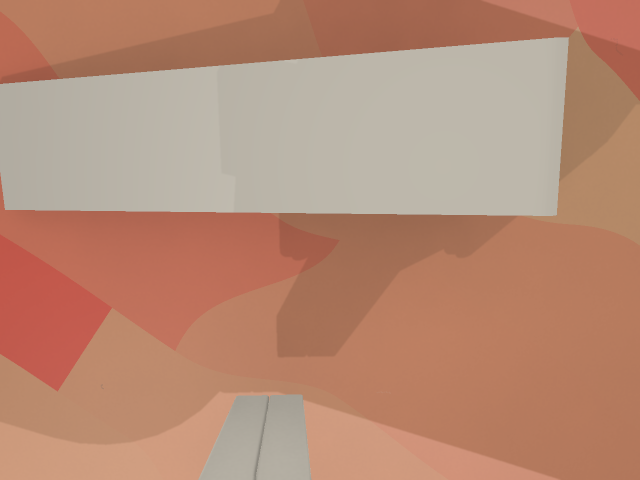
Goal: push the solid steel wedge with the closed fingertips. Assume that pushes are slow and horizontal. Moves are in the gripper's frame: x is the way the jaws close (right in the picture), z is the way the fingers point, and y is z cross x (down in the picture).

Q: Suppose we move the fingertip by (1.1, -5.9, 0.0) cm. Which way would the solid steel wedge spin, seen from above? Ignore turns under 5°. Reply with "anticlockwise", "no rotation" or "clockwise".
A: no rotation

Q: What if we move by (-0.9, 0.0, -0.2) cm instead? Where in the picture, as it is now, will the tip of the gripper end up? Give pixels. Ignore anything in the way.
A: (229, 425)

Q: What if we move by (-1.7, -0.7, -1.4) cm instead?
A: (172, 428)

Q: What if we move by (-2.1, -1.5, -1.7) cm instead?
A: (142, 395)
